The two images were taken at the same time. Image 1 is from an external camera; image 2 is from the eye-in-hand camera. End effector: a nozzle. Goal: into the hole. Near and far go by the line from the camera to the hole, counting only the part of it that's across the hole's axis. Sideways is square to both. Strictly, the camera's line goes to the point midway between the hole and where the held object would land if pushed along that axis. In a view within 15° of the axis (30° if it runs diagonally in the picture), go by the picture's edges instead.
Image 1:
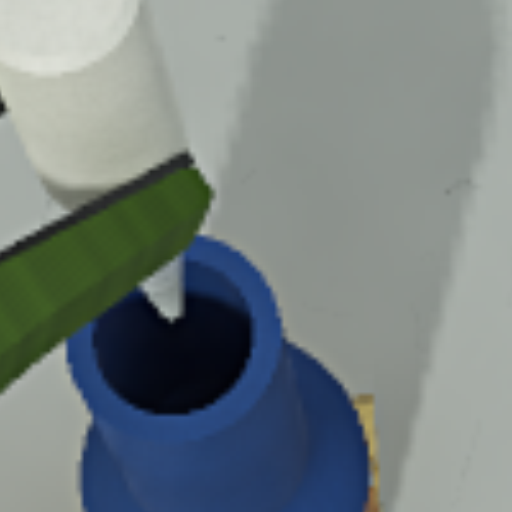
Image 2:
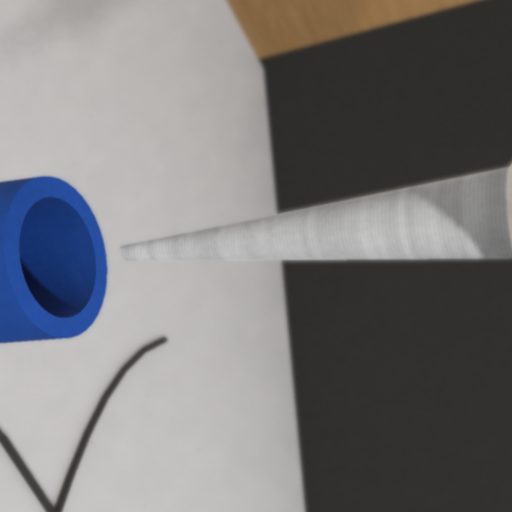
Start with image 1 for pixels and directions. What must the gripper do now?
It's lined up and straight, so guide it straight in.
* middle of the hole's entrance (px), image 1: [173, 336]
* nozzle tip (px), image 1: [171, 308]
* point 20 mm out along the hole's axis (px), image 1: [154, 287]
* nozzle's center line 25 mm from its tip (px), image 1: [147, 242]
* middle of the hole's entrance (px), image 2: [60, 257]
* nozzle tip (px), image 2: [123, 253]
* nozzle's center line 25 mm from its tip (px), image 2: [289, 236]
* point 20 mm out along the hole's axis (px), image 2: [186, 244]
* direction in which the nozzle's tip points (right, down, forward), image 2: [-0.95, 0.06, 0.29]
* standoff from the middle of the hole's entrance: 9.7 mm
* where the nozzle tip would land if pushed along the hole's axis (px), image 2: [63, 259]
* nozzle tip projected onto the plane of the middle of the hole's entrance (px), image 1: [180, 331]
